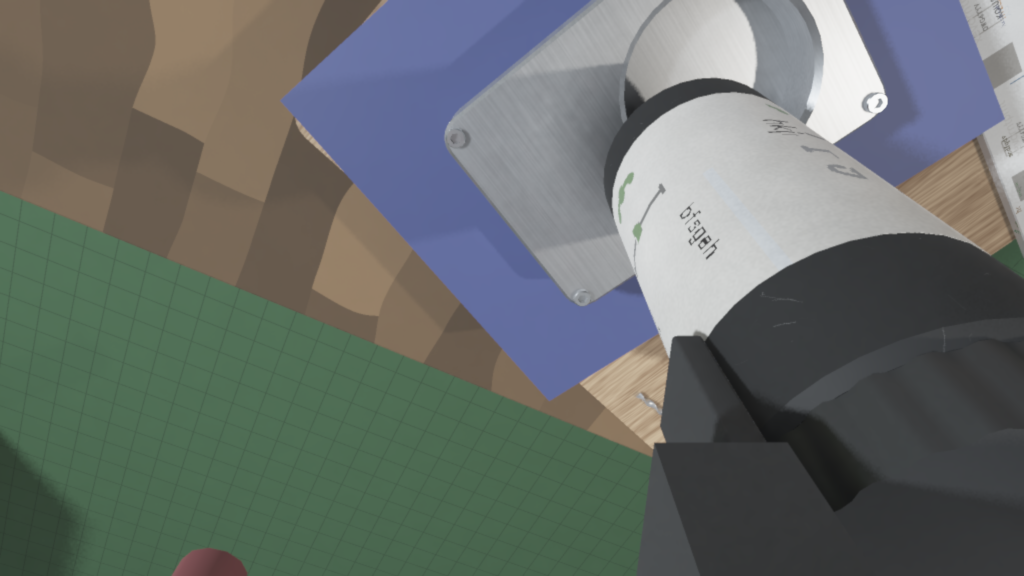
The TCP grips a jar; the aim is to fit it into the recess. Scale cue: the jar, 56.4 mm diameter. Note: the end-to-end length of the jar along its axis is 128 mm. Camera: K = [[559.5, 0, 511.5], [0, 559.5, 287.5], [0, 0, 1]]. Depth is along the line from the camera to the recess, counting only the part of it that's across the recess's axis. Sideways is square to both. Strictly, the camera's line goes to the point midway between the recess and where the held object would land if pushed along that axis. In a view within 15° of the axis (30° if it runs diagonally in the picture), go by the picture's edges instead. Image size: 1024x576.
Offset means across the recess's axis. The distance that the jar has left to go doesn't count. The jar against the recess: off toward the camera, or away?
toward the camera
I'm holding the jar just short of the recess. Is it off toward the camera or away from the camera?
It's off toward the camera.
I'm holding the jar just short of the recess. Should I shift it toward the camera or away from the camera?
I should shift it away from the camera.
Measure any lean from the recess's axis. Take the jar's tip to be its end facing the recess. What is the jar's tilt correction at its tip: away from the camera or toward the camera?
The tip needs 6° away from the camera.
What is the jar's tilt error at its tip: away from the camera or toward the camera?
The tip is off by 6° toward the camera.
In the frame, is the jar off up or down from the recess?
down
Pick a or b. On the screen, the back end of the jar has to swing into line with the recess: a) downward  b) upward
b
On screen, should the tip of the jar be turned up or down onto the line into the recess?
down
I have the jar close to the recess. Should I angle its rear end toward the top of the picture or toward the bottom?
Top
